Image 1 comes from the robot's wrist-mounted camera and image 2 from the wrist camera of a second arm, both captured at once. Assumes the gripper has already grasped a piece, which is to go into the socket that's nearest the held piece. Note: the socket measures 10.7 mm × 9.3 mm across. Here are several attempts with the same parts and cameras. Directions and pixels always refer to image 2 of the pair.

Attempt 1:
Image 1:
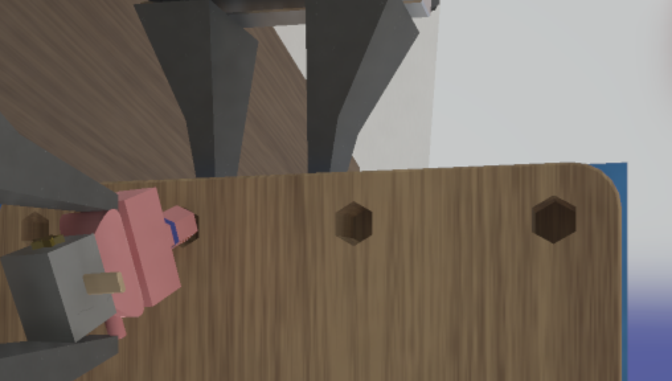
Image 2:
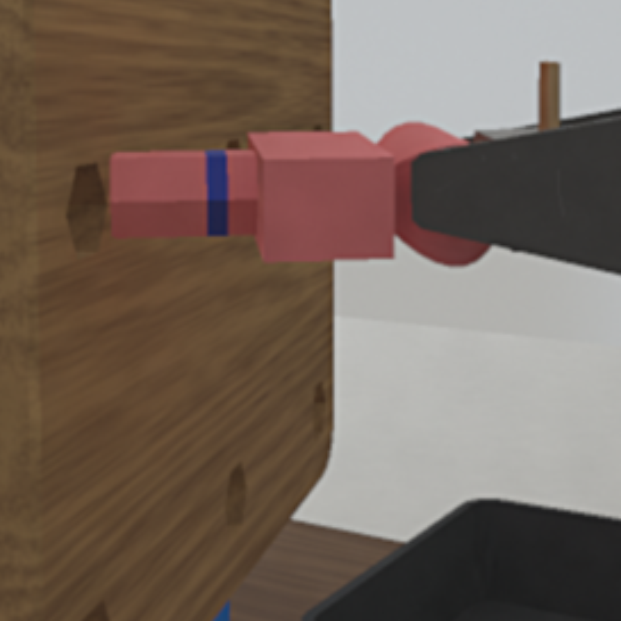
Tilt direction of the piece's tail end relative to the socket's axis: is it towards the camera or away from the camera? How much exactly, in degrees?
19.6° away
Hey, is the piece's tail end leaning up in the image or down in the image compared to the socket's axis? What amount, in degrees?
2.2° up
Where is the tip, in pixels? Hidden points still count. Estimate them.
[112, 194]

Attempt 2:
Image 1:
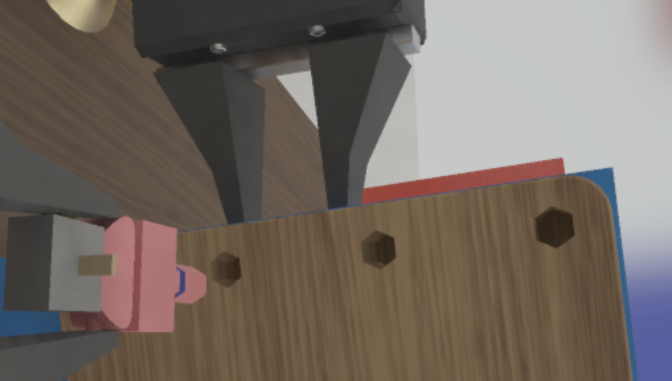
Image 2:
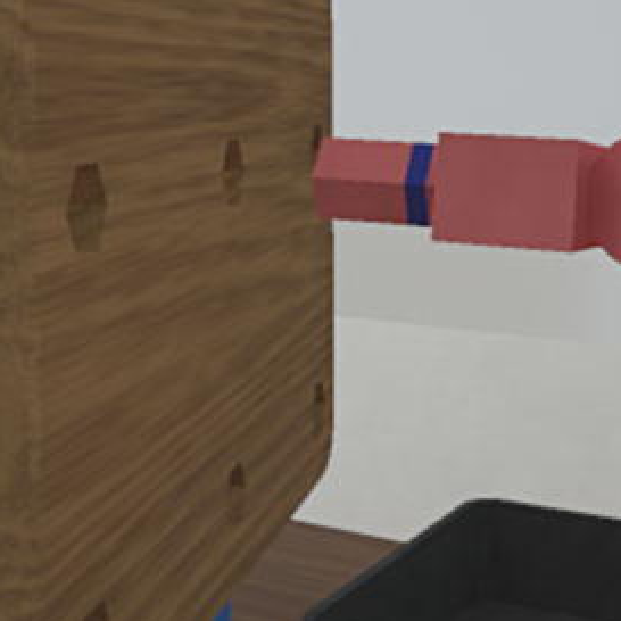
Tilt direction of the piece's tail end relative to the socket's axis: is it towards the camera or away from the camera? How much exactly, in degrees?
7.2° towards
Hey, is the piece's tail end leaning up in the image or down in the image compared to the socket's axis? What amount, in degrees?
3.2° down
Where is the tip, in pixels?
[327, 178]

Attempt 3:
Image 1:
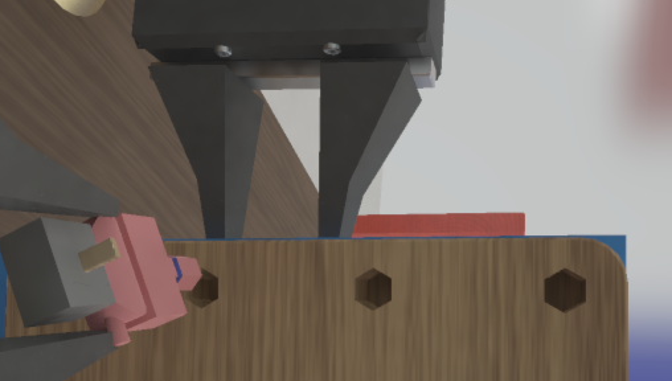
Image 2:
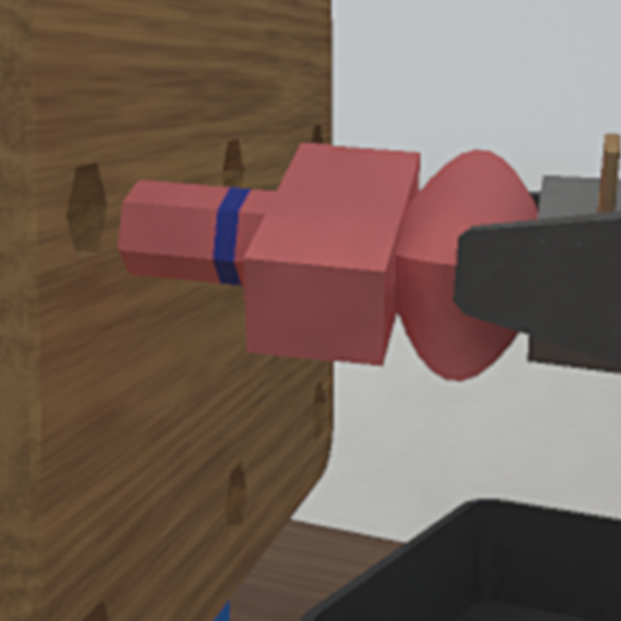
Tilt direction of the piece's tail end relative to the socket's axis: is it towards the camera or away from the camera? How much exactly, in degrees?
3.0° away
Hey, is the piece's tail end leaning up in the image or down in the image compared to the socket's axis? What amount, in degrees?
3.9° down
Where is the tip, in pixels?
[132, 226]

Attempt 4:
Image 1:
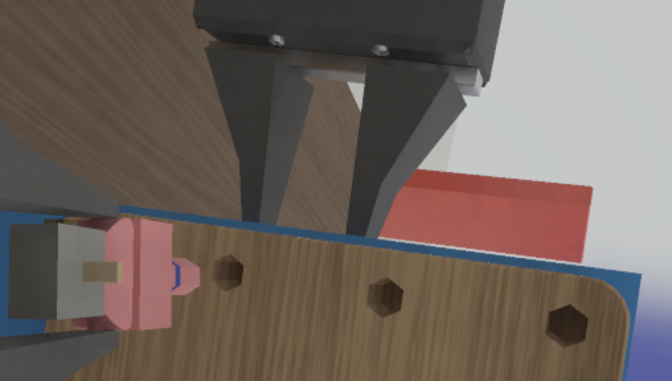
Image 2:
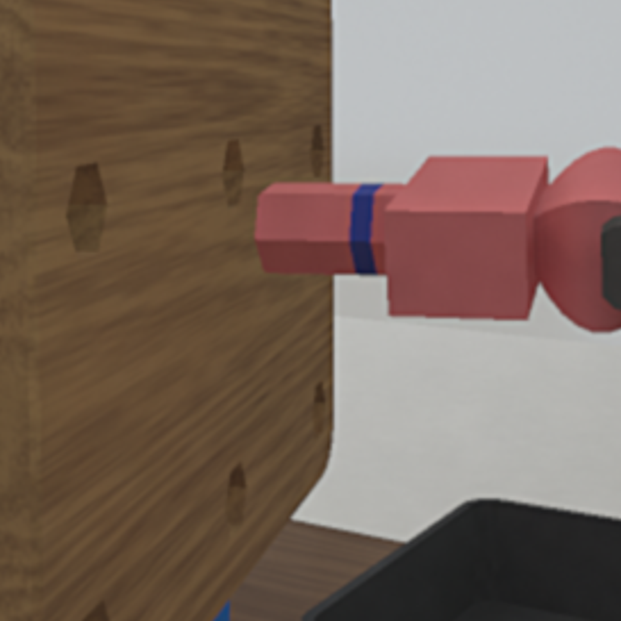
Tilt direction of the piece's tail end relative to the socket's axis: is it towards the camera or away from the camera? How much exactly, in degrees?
1.4° towards
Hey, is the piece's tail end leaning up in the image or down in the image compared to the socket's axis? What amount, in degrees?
0.3° up
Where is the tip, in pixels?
[267, 227]

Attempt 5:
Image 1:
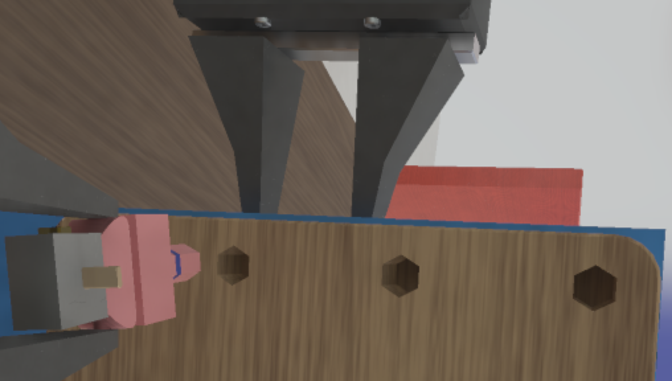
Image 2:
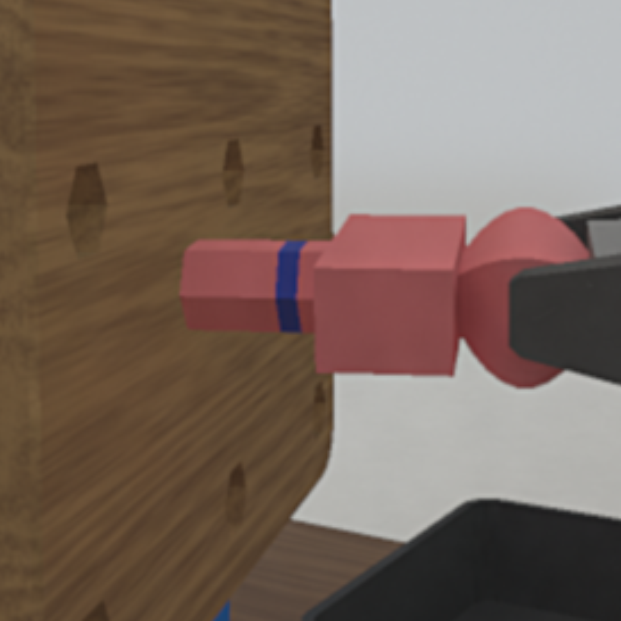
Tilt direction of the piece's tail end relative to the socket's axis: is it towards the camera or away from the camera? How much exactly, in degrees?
3.9° away
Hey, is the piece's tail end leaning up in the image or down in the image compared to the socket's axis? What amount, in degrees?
0.6° up
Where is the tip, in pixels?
[191, 284]
